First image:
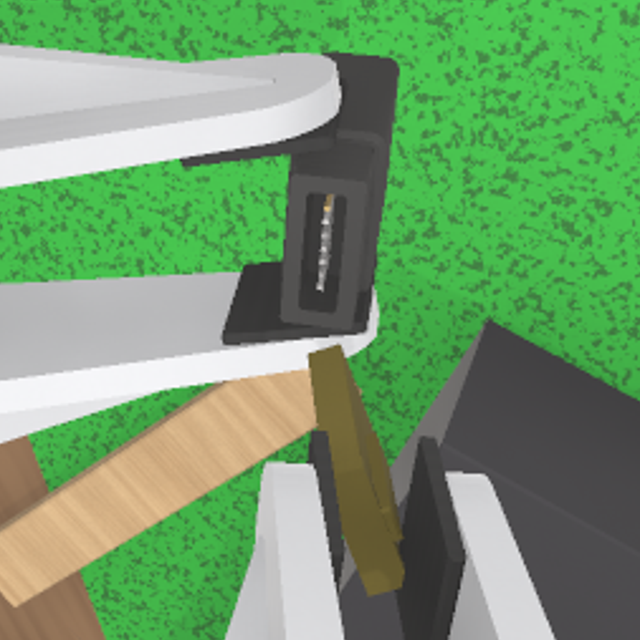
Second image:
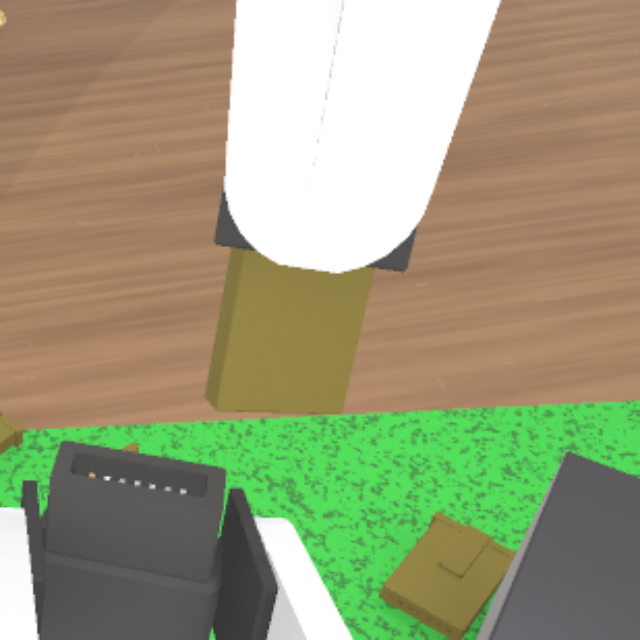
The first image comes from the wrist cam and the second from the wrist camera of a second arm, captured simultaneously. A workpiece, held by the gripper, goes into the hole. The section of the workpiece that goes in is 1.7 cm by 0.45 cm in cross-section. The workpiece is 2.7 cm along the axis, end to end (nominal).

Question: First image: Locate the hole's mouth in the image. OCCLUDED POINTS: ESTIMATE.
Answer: [322, 254]

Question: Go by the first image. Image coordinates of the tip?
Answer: [343, 398]

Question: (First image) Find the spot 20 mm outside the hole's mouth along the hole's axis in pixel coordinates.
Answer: [303, 332]

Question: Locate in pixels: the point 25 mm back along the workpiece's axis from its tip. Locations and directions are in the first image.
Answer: [364, 524]

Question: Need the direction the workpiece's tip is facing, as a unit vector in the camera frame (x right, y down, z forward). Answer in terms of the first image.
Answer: [0.02, -0.50, 0.87]

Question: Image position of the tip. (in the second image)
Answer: [272, 406]

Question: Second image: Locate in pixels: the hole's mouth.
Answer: [138, 474]

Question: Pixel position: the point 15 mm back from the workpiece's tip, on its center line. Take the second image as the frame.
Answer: [295, 295]

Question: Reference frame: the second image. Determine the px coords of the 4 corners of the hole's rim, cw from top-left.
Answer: [75, 451], [208, 474], [205, 498], [69, 473]

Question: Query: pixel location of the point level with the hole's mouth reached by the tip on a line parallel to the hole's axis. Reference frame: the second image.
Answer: [258, 472]

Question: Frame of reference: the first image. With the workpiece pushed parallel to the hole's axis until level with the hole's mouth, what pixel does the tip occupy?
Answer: [350, 356]

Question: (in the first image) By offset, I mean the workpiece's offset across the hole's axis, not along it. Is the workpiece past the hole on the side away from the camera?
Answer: Yes

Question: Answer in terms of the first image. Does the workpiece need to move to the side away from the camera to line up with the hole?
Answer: No

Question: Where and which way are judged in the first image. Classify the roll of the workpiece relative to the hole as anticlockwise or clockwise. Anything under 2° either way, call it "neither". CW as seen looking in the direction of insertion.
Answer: Anticlockwise

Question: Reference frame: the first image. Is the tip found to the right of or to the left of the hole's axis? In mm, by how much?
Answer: Right, 6 mm

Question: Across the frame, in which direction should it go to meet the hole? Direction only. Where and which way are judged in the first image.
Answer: left

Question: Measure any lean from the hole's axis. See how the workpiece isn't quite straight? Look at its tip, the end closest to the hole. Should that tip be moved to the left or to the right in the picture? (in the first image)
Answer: Right

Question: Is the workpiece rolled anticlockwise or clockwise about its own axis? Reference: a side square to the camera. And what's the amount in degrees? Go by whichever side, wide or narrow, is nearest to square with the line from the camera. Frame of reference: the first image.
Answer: Anticlockwise, 9.5°

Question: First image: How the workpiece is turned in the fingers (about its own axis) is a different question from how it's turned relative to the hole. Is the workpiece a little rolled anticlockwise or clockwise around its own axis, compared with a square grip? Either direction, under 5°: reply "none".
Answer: Anticlockwise
